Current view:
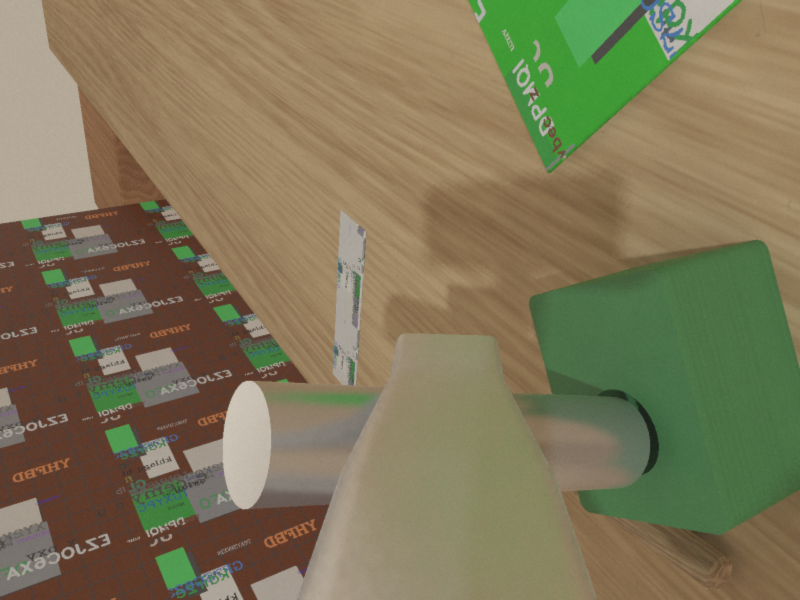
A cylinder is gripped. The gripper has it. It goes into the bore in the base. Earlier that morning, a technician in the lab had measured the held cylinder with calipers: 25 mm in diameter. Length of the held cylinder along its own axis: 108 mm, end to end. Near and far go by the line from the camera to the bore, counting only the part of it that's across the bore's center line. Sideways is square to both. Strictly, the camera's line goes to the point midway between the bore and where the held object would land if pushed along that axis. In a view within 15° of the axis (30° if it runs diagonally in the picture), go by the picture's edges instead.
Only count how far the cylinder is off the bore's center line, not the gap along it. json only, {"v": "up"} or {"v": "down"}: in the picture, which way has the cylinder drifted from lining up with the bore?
{"v": "down"}
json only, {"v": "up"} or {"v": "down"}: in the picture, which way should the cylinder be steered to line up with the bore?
{"v": "up"}
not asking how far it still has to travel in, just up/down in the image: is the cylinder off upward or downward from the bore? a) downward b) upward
a
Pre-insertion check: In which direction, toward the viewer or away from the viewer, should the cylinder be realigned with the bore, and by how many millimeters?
Away from the viewer, 1 mm
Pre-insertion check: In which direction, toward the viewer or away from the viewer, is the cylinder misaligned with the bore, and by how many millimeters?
Toward the viewer, 1 mm
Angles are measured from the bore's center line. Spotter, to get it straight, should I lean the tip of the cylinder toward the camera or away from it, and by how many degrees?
Toward the camera, 11°
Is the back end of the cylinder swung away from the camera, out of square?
No
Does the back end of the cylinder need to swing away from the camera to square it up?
Yes
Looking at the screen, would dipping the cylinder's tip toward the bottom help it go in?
No
